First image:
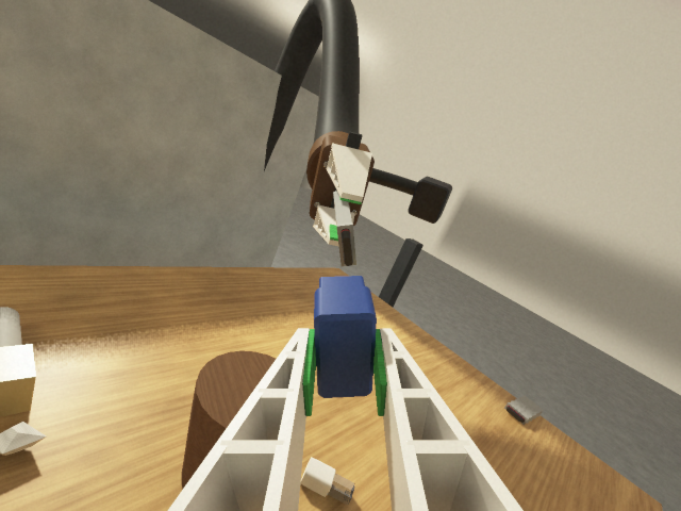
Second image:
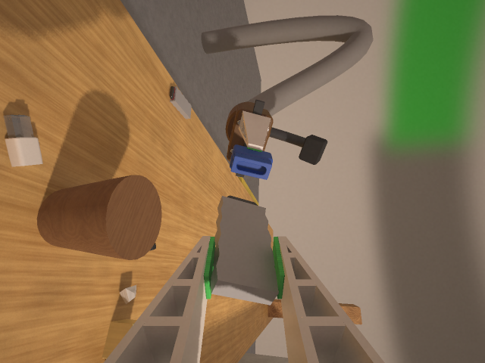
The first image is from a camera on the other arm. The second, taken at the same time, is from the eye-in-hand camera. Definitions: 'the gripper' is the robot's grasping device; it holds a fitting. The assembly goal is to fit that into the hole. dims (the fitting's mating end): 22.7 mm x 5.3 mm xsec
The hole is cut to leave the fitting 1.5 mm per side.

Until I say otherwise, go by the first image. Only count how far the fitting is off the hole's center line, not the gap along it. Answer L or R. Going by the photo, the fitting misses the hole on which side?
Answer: R
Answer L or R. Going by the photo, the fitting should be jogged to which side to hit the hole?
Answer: L
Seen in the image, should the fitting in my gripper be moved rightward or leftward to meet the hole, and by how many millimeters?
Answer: Leftward, 5.8 mm
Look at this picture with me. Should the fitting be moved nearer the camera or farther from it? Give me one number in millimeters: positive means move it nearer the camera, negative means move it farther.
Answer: +10.3 mm
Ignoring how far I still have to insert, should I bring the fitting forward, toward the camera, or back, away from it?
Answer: I should bring it forward.
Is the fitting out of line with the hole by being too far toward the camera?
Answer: No
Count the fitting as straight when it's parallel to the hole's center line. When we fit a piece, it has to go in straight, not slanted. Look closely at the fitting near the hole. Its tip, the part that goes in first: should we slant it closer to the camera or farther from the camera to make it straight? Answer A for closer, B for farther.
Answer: A
